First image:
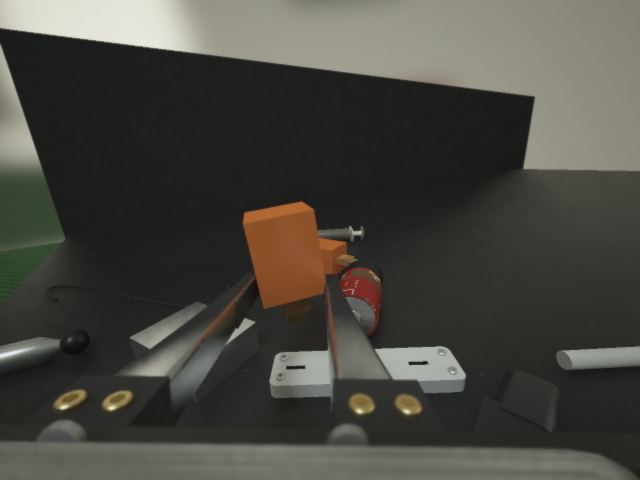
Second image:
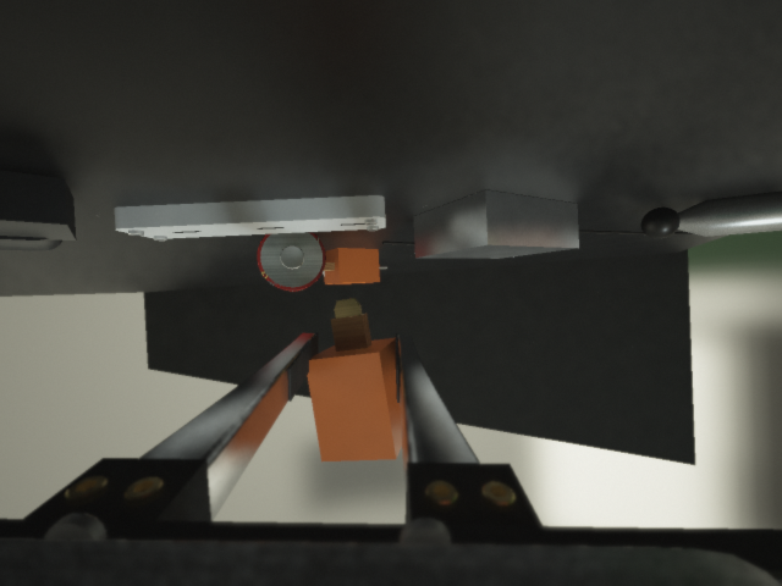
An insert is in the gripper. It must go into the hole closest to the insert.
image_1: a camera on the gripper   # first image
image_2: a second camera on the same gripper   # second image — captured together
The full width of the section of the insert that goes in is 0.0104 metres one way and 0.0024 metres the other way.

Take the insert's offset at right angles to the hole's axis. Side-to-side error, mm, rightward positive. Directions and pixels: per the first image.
4 mm

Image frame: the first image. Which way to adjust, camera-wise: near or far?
Far.

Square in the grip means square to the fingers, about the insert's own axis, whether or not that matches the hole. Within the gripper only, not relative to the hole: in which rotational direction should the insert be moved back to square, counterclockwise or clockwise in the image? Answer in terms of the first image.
Clockwise

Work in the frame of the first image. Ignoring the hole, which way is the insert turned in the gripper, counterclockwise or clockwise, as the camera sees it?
It's turned counterclockwise in the gripper.

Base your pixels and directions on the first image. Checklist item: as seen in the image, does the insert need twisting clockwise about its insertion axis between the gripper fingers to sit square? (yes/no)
Yes

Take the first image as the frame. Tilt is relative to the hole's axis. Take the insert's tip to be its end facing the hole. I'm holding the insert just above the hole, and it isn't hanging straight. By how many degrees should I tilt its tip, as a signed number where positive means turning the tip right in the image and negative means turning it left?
-6°

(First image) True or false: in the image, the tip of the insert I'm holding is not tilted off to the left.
True

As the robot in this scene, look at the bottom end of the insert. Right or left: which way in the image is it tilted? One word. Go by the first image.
right

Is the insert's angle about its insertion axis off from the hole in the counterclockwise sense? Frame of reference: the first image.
Yes.

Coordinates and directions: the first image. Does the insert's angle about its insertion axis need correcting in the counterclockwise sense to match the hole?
No.

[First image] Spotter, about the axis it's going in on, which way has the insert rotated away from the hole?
Counterclockwise
